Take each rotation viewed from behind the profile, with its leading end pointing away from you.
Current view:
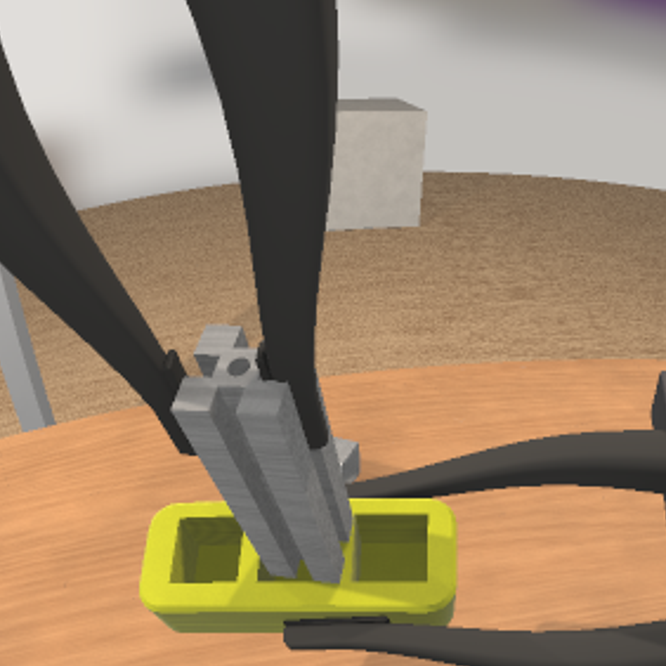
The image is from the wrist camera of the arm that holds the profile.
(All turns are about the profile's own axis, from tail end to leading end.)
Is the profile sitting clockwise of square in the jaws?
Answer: yes
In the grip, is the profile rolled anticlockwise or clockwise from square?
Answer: clockwise
